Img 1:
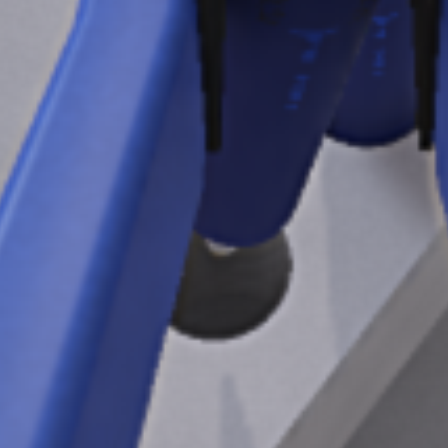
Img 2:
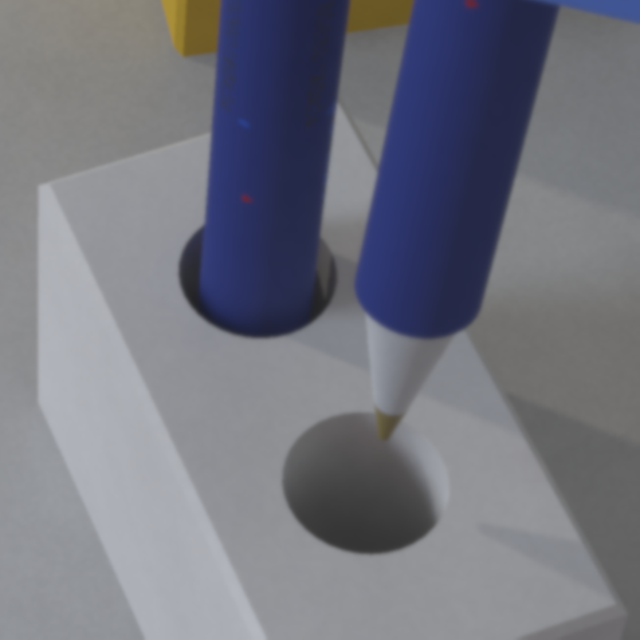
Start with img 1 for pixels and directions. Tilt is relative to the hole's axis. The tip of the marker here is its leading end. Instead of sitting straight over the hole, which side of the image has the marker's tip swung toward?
Left

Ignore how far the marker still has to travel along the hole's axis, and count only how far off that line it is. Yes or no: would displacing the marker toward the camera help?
No
